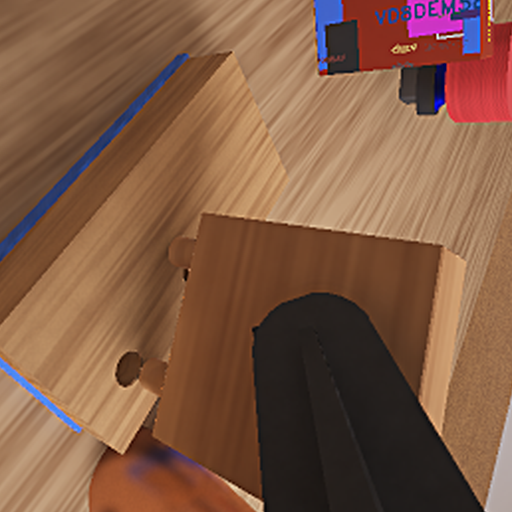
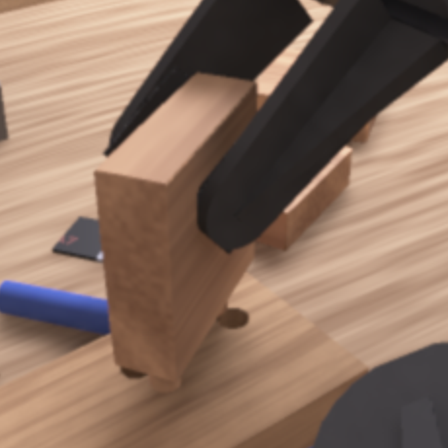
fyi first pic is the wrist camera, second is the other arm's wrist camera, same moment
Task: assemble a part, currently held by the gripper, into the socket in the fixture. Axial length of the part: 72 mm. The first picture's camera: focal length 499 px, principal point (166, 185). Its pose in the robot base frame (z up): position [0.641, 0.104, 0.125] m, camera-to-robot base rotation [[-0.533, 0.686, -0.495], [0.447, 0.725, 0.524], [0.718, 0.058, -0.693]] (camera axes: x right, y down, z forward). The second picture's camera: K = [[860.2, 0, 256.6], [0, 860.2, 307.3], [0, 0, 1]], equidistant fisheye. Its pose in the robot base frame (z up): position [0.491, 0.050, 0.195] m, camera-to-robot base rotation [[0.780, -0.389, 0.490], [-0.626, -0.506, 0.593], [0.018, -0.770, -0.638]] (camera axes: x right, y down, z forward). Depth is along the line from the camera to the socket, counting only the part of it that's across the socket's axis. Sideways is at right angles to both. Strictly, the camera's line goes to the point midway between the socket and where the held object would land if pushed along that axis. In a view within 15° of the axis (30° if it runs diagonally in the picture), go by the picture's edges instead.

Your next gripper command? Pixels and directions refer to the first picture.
Roll the part 31° clockwise, as seen from its tail end. Shift the part 1.5 mm toward the bottom of the picture and 2.6 mm away from the viewer. Then slide it straight in.
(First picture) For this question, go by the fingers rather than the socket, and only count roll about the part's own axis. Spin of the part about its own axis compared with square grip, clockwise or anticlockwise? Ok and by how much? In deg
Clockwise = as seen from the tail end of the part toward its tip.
31° anticlockwise
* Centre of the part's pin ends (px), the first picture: (163, 310)
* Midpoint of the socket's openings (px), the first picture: (163, 316)
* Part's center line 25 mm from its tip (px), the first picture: (233, 334)
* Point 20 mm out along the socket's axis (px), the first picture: (217, 334)
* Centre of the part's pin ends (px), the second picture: (190, 343)
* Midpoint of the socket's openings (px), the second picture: (185, 341)
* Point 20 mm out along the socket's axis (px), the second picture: (183, 288)
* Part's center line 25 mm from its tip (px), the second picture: (188, 275)
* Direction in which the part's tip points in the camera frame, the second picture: [-0.02, 0.78, 0.63]
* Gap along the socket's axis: 1.5 mm
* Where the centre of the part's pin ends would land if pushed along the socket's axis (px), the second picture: (190, 347)
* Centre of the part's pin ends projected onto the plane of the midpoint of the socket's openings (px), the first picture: (159, 309)
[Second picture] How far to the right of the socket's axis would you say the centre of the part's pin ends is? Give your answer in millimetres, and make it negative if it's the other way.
1.4
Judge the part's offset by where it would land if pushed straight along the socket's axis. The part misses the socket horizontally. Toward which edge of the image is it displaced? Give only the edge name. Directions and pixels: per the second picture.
right
